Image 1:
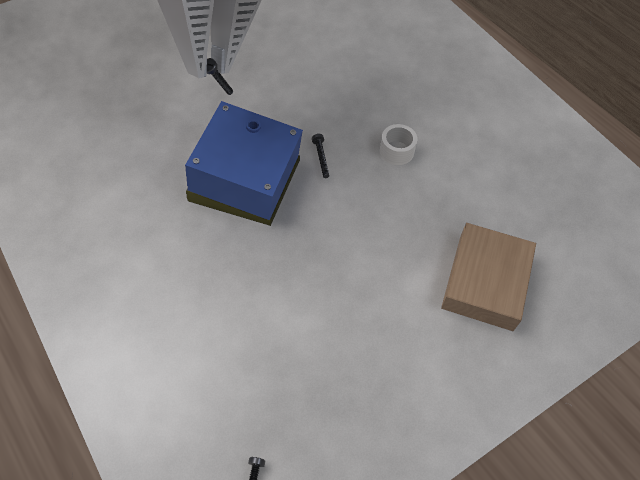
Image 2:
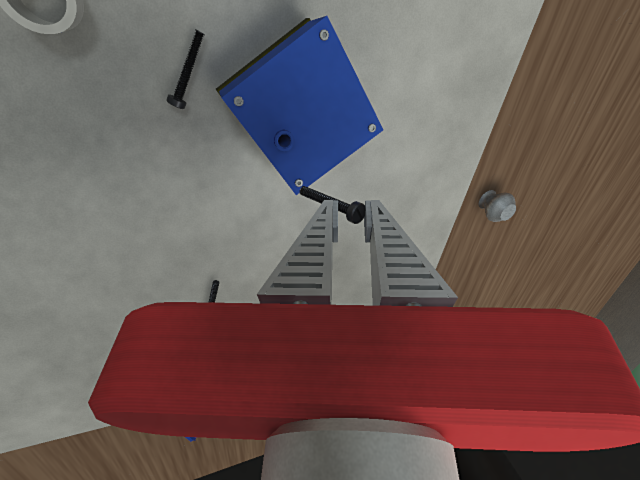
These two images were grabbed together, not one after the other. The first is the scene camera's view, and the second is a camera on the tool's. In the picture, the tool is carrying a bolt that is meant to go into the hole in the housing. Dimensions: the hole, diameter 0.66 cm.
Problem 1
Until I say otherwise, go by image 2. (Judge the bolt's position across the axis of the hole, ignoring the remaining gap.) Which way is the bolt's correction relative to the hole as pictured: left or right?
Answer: Left

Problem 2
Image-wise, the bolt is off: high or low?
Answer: Low

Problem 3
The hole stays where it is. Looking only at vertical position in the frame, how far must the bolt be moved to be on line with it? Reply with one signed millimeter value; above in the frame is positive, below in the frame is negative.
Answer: +21 mm

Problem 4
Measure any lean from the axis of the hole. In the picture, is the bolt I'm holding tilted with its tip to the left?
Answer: Yes
